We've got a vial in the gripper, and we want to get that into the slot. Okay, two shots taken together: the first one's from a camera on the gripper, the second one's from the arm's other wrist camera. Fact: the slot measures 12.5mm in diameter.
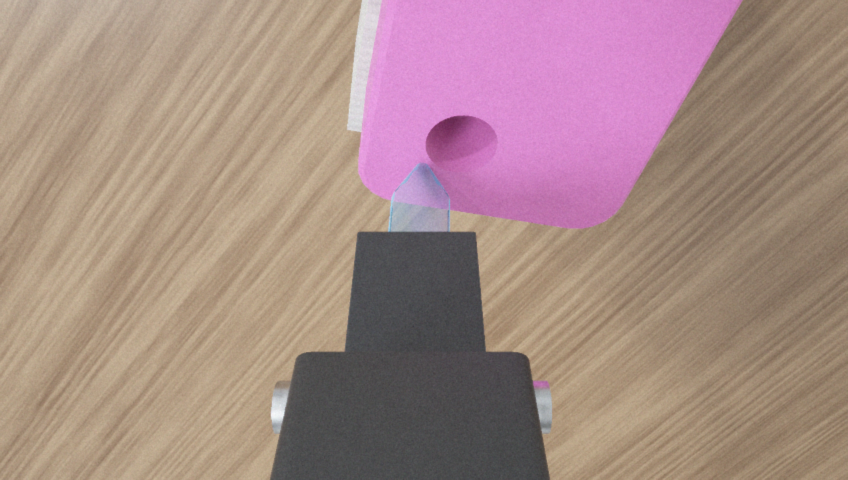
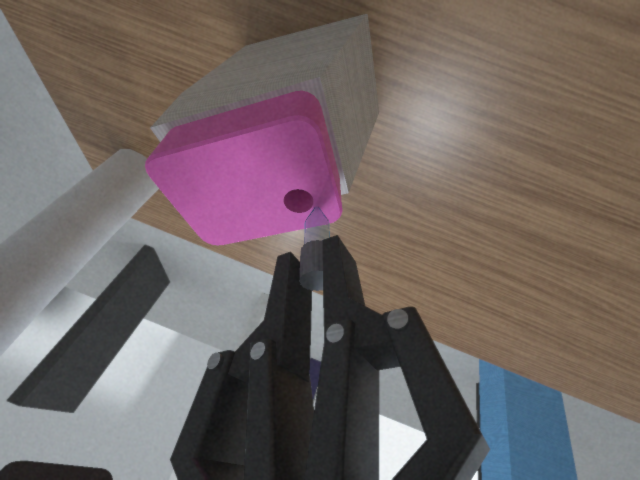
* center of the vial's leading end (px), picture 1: (422, 167)
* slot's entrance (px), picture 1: (461, 144)
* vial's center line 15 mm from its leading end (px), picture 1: (419, 228)
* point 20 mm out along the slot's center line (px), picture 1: (466, 227)
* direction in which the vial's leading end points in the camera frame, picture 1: [0.03, -0.72, 0.69]
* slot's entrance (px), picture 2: (298, 201)
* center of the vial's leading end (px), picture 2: (316, 208)
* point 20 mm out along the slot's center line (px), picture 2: (295, 236)
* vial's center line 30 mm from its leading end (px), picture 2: (317, 265)
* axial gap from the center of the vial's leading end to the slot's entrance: 0 mm
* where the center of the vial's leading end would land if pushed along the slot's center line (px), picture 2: (316, 208)
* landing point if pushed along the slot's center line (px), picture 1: (422, 167)
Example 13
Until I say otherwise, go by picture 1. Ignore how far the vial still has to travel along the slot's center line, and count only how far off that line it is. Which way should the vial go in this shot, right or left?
It should go right.
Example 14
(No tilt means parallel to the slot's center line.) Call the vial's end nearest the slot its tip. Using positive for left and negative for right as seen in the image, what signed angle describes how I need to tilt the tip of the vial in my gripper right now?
2°
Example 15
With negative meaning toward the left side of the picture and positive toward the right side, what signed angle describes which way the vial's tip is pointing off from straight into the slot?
+2°
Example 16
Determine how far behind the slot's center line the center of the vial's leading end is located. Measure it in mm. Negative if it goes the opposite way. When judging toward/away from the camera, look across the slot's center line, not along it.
5
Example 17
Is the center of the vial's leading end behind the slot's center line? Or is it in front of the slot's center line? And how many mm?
behind, 5 mm
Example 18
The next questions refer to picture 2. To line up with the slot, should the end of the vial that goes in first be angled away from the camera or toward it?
away
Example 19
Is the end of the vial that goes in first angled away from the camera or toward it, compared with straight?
toward
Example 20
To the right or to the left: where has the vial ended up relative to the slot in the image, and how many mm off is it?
To the right, 8 mm
